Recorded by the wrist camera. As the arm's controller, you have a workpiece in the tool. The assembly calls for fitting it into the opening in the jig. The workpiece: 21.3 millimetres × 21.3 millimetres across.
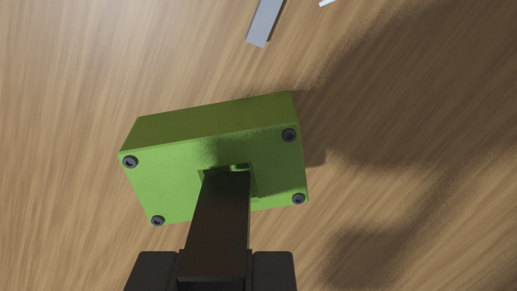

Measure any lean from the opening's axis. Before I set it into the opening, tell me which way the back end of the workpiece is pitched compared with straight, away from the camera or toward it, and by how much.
Toward the camera by 8°
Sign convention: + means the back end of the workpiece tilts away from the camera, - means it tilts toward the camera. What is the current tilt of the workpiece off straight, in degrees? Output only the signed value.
-8
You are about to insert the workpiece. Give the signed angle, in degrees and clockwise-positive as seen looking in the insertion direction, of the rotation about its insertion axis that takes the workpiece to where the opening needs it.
-10°
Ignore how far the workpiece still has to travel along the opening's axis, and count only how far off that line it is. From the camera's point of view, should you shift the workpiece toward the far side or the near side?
The far side
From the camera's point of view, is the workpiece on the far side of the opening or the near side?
The near side
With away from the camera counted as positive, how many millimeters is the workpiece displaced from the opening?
-1.5 mm
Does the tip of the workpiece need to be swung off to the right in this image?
No.
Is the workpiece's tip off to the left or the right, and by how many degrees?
The right, 3°
